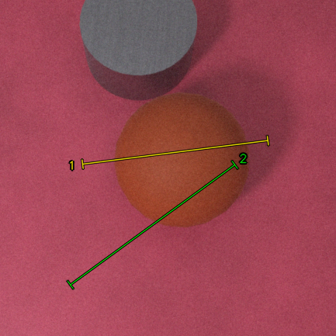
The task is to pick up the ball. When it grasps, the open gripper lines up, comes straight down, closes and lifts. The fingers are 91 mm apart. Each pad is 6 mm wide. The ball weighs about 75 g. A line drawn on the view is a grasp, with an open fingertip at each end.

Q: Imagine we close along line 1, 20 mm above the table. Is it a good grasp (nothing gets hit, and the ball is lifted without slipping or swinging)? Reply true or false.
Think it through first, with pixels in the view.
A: Open fingertips: (82, 164) and (267, 140)
Way in: clear.
The fingers overlap it by 41 mm from their tips.
Width at the pads: 61 mm
Once gripped, the pads press on it about 10° from head-on.
Weight: about 75 g
Center of mass: (181, 160), 7 mm horizontally from the middle of where it's gripped
The pads can hold that.
Answer: true
